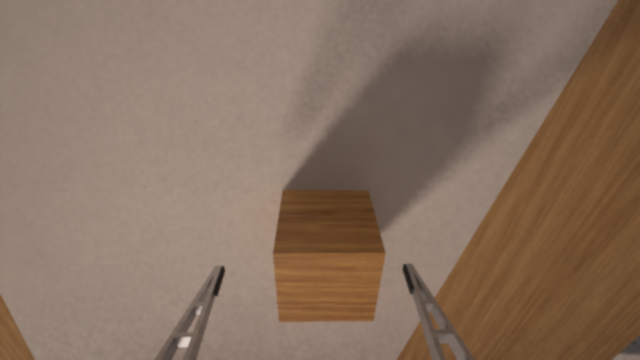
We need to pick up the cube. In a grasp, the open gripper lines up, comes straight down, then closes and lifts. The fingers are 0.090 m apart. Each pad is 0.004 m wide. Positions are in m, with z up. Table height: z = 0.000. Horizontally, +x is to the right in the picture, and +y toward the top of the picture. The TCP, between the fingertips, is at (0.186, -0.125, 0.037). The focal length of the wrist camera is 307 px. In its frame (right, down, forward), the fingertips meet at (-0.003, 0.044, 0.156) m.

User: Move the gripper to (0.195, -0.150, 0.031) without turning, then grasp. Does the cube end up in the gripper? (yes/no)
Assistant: yes

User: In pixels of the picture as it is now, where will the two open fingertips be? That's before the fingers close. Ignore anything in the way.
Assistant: (249, 290) and (408, 289)

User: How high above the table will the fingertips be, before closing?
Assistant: 0.031 m

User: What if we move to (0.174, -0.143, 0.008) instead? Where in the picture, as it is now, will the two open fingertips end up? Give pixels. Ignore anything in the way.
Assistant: (220, 252) and (366, 251)

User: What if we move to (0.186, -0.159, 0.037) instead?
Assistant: (234, 309) and (394, 307)

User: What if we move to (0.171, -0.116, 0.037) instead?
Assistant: (189, 255) and (373, 254)

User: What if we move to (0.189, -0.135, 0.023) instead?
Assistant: (238, 261) and (397, 260)
